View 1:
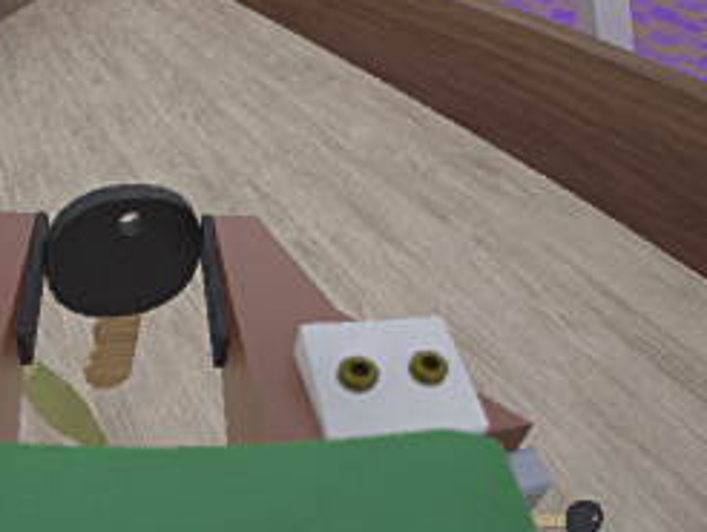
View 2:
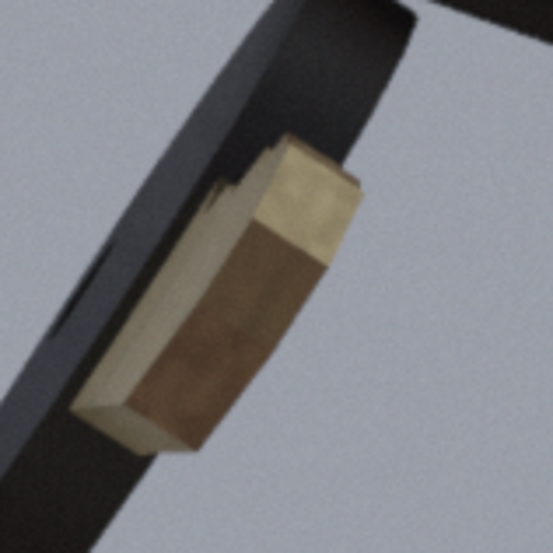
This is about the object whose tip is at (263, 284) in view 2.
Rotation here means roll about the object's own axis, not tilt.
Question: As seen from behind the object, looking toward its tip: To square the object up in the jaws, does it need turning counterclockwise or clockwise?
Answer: clockwise
